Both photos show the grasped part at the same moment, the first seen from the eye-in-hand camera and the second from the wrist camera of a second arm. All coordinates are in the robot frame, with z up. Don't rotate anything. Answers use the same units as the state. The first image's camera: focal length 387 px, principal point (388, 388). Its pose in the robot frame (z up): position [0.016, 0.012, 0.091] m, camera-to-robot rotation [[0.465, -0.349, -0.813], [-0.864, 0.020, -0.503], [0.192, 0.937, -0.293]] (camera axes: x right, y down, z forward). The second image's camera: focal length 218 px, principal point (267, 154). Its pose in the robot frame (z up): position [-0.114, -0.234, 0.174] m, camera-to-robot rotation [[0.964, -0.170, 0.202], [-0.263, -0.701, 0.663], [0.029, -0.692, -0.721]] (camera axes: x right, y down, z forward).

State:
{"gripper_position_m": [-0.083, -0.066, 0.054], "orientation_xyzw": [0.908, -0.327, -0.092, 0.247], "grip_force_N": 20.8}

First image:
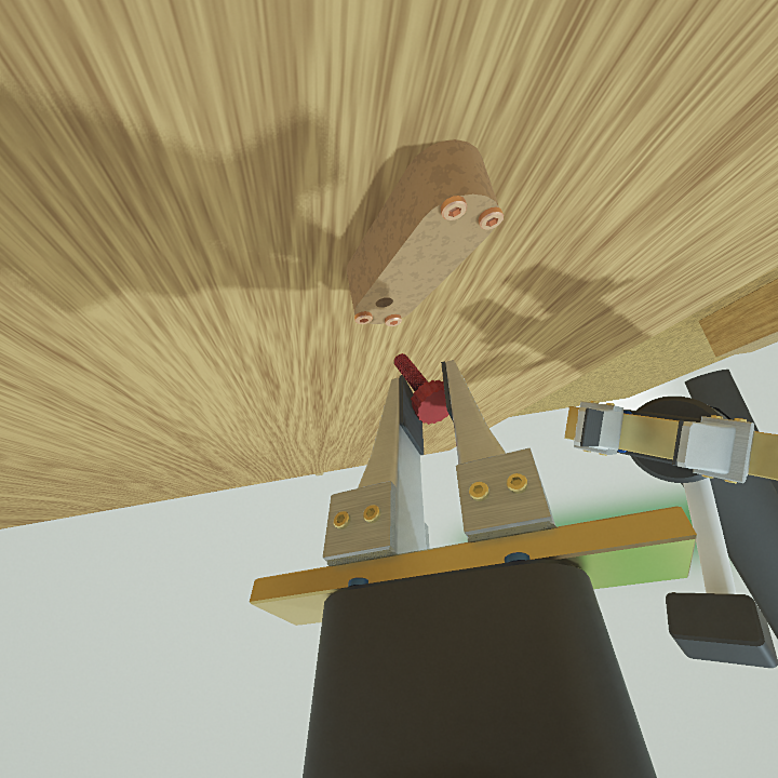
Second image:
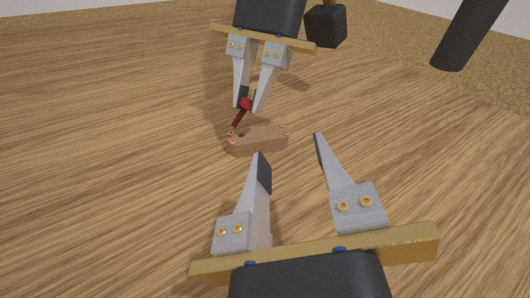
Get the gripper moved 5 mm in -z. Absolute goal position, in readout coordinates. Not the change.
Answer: [-0.083, -0.066, 0.049]

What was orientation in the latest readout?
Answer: [0.908, -0.327, -0.092, 0.247]
